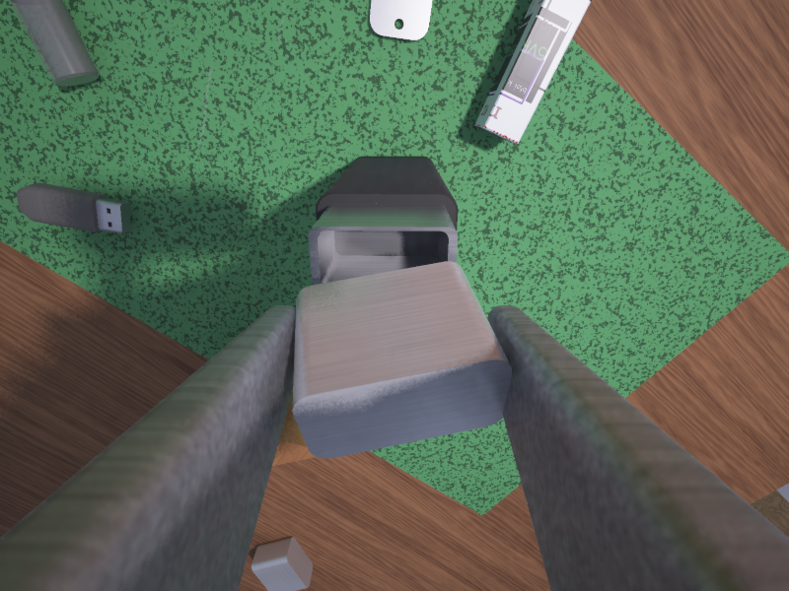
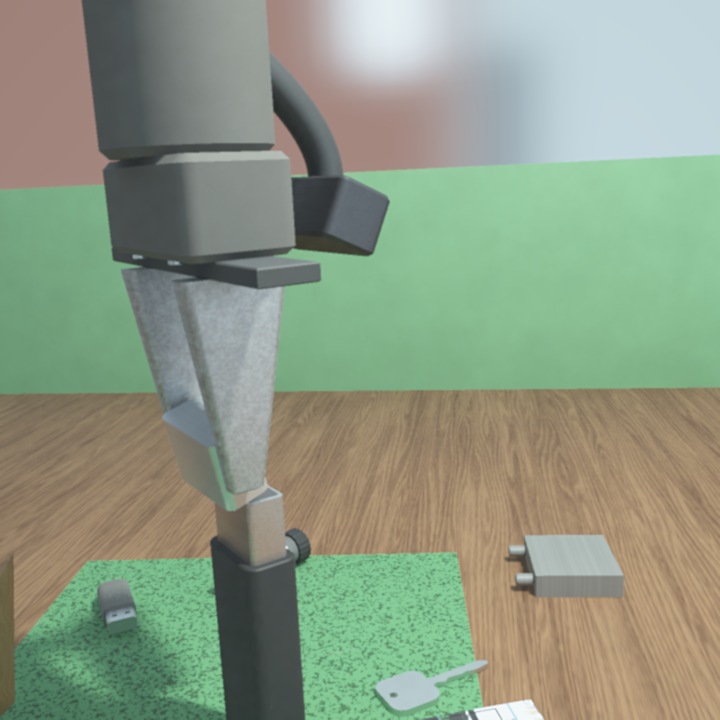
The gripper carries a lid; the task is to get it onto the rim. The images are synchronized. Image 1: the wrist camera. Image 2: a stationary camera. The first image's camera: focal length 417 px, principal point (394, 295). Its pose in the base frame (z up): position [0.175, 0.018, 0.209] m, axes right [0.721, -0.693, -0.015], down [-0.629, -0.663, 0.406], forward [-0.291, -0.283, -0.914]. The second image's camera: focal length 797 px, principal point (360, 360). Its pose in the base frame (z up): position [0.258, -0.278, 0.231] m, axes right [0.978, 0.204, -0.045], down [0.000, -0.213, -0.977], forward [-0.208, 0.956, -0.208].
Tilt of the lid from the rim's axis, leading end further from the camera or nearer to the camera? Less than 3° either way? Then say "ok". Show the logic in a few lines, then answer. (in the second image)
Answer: If it were straight, the lid would be seen about 70° from end-on
It's seen about 55° from end-on
Its rear end leans 70 - 55 = 15° nearer to the camera, so its leading end points further from the camera
Answer: further
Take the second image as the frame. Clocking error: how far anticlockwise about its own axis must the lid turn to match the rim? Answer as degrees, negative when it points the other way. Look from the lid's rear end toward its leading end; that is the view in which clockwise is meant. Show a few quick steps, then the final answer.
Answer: Across its leading end, its midline runs from (203, 495) to (243, 469)
Matched to the rim, that would run from (202, 493) to (245, 470)
So it's rolled about 7° anticlockwise
Answer: -7
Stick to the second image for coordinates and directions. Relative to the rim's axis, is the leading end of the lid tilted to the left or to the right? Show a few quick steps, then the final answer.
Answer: Leading end at (224, 482)
20 mm back along its center line: (211, 439)
If it were straight, that would be at (219, 432)
The difference has a component of 8.8 px to the left
At about 2.73 px/mm, that's 8.8 / 2.73 = 3.2 mm
Its rear end leans asin(3.2 / 20) = 9° that way, so its leading end points to the right
Answer: right
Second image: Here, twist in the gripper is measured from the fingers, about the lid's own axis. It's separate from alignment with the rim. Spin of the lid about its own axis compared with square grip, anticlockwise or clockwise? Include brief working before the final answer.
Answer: Across its leading end, its midline runs from (203, 495) to (243, 469)
Square in the fingers, that would run from (202, 494) to (245, 470)
So it's rolled about 6° anticlockwise
Answer: anticlockwise
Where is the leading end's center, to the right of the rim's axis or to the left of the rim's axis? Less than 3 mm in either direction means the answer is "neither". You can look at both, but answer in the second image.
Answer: left
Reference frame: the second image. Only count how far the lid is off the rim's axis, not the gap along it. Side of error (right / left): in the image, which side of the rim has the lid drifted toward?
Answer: Left
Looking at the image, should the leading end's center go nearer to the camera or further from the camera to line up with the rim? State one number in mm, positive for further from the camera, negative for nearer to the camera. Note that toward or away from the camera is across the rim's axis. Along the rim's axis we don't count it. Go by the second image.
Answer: 4.0
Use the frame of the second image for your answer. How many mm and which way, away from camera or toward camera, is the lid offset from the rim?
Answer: 4.0 mm toward the camera.
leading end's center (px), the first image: (383, 306)
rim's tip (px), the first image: (383, 260)
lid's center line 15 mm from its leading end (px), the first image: (394, 354)
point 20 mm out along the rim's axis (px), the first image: (378, 296)
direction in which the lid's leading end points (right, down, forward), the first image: [-0.16, -0.62, 0.77]
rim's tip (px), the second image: (246, 488)
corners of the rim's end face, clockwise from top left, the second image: (210, 481), (245, 472), (284, 495), (247, 505)
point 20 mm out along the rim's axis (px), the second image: (242, 438)
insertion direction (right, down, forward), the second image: [0.04, 0.98, 0.21]
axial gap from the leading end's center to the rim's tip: 4.8 mm
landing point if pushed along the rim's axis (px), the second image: (225, 494)
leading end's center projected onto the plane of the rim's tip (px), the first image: (384, 297)
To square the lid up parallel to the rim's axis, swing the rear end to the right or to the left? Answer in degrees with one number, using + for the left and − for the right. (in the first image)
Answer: 12
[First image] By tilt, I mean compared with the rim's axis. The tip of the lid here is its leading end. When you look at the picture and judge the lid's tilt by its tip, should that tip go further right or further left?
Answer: The tip should go further right.
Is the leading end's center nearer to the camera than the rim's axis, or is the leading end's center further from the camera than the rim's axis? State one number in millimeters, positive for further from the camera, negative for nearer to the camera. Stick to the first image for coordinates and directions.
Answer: 9.1
